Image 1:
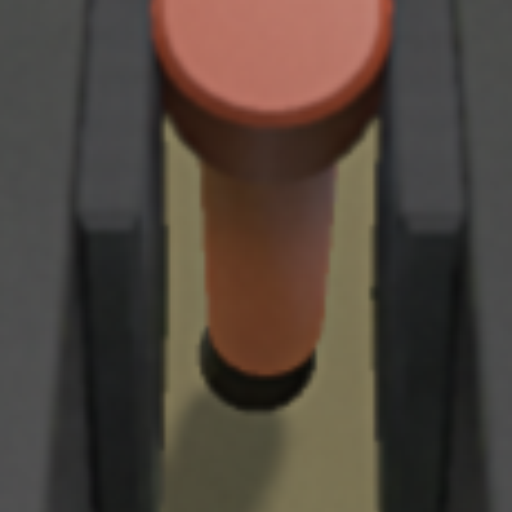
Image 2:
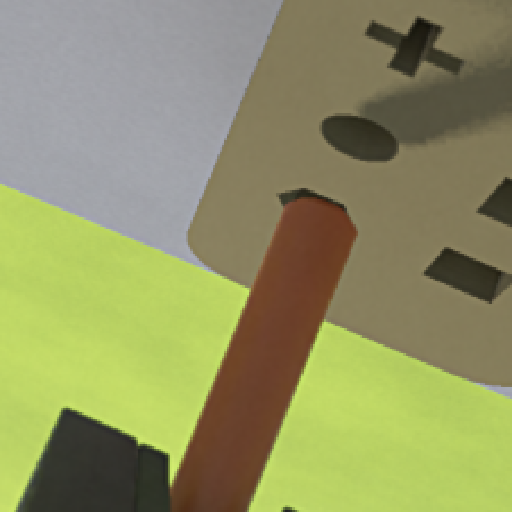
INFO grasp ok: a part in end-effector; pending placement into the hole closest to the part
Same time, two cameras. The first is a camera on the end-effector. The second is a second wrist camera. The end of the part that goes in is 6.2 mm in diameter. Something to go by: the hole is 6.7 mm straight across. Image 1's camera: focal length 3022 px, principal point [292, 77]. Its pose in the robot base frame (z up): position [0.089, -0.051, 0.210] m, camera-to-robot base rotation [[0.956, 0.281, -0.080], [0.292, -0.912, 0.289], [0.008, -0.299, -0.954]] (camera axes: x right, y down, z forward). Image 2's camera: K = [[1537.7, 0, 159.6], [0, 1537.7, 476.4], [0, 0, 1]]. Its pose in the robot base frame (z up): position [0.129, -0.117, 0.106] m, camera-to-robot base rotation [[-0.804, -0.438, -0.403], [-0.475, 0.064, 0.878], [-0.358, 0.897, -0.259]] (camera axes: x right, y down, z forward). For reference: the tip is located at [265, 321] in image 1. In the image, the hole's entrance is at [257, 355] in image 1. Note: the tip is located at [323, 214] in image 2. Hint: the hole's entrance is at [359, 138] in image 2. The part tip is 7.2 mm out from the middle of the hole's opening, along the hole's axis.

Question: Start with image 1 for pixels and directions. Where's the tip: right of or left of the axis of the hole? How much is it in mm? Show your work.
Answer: Tip at [265, 321], hole at [257, 355]
Gap along the axis ≈ 7.2 mm
Pushed straight in, it lands at [265, 349]
Its miss has a component of 8.0 px right
Scale that way ≈ 17.8 px/mm
Offset = 8.0 / 17.8 = 0.4 mm
Answer: right, 0.4 mm

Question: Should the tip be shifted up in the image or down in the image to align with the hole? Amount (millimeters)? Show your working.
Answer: Tip at [265, 321], hole at [257, 355]
Gap along the axis ≈ 7.2 mm
Pushed straight in, it lands at [265, 349]
Its miss has a component of 5.3 px up in the image
Scale that way ≈ 17.32 px/mm
Offset = 5.3 / 17.32 = 0.3 mm
Answer: down, 0.3 mm

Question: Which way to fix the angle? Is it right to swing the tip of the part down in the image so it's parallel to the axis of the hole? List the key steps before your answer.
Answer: Tip at [265, 321]
30 mm back along its center line: [268, 155]
If it were straight, that would be at [265, 173]
The difference has a component of 17.8 px up in the image
At about 21.46 px/mm, that's 17.8 / 21.46 = 0.8 mm
Its back end leans asin(0.8 / 30) = 2° that way, so its tip points down in the image
Answer: no
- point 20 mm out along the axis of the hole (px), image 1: [256, 271]
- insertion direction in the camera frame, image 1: [-0.01, 0.30, 0.95]
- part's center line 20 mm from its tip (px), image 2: [233, 438]
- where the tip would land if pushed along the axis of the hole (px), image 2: [353, 137]
